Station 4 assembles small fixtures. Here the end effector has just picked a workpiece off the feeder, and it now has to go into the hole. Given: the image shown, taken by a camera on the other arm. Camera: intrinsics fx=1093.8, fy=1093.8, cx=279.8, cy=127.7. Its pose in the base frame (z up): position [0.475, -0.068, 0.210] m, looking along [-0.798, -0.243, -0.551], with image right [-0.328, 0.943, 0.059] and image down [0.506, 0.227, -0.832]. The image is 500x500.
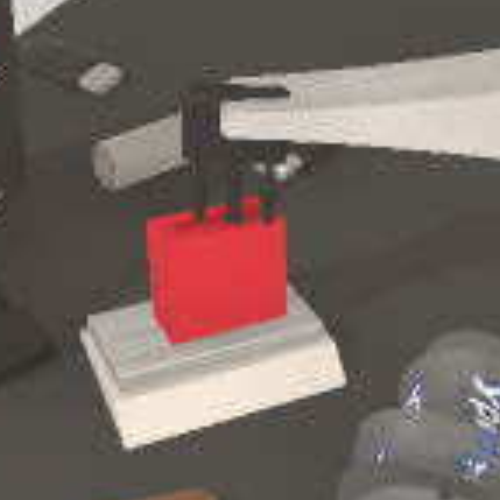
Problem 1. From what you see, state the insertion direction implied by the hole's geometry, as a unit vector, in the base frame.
[0.15, 0.14, -0.98]
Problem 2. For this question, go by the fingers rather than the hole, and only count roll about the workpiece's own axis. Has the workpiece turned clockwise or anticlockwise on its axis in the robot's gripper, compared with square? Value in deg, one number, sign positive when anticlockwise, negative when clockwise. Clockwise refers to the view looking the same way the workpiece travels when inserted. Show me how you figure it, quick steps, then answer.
Across its leading end, its midline runs from (195, 217) to (272, 220)
Square in the fingers, that would run from (195, 216) to (272, 220)
So it's rolled about 0°
Answer: 0
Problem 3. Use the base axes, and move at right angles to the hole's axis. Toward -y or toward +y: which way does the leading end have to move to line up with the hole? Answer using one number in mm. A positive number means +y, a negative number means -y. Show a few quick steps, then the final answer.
Move to the right ≈ -4.7 mm, along [-0.40, 0.92, 0.07]
Move away from the viewer ≈ 2.3 mm, along [-0.91, -0.38, -0.19]
y: -4.7 × 0.92 + 2.3 × -0.38 = -5.2 mm
Answer: -5.2
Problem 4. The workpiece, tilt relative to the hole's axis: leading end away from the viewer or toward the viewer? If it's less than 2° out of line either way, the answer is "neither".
Away
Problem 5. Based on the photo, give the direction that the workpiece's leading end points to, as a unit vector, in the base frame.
[0.03, 0.03, -1.00]
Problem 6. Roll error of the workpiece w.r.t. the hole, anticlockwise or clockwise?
Clockwise
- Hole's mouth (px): (215, 219)
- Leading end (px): (234, 218)
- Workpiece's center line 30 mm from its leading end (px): (235, 116)
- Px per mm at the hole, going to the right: 4.0
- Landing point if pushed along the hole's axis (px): (234, 222)
